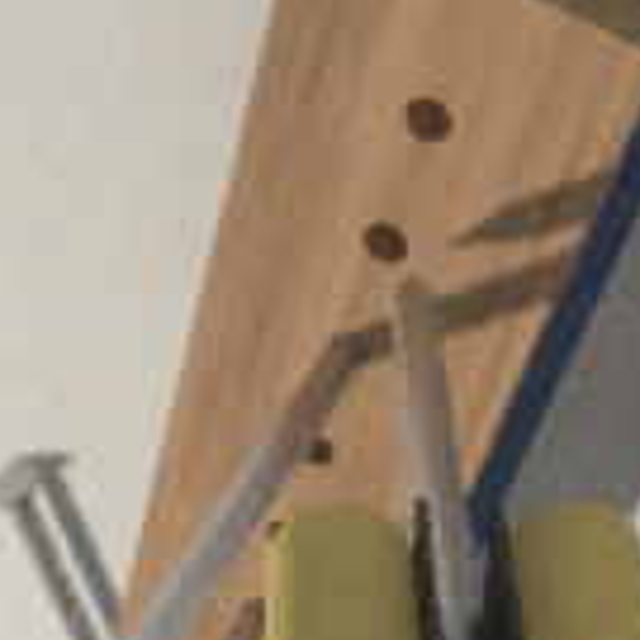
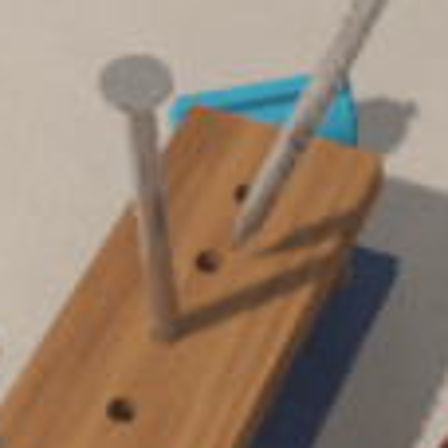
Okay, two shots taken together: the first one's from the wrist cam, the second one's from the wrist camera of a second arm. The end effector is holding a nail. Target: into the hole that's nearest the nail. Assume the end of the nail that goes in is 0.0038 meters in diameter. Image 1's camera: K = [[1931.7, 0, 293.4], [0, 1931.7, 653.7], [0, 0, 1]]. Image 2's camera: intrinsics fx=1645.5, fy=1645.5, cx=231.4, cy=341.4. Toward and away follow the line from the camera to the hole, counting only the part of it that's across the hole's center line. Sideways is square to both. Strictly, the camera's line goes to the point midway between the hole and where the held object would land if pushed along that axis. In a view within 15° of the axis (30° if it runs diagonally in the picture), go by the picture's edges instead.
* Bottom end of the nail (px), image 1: (410, 276)
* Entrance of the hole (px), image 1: (385, 243)
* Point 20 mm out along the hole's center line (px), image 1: (291, 379)
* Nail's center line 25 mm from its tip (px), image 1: (427, 414)
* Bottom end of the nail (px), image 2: (232, 250)
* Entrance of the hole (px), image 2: (208, 261)
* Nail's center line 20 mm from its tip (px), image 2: (293, 140)
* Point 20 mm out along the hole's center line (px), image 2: (199, 160)
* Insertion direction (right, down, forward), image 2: [0.05, 0.60, 0.80]
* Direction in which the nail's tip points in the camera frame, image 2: [-0.39, 0.67, 0.64]
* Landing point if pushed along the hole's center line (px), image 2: (233, 265)
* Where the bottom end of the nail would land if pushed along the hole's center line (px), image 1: (423, 256)
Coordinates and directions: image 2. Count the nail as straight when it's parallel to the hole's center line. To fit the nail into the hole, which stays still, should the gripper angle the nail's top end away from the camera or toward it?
Angle the top end 8 degrees toward the camera.
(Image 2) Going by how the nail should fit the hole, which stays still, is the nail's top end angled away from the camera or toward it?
The top end is angled 8 degrees away from the camera.
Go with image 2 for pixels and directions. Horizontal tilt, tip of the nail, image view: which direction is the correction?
Right
